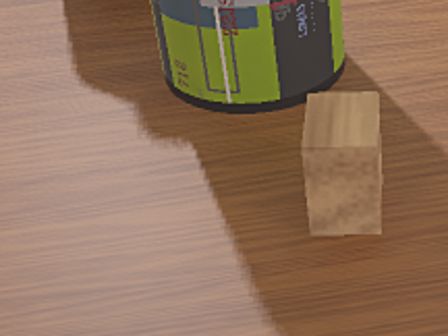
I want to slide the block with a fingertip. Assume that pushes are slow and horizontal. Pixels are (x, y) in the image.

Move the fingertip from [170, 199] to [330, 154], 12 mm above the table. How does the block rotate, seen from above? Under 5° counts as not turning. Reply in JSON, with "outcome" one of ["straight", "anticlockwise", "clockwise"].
{"outcome": "clockwise"}
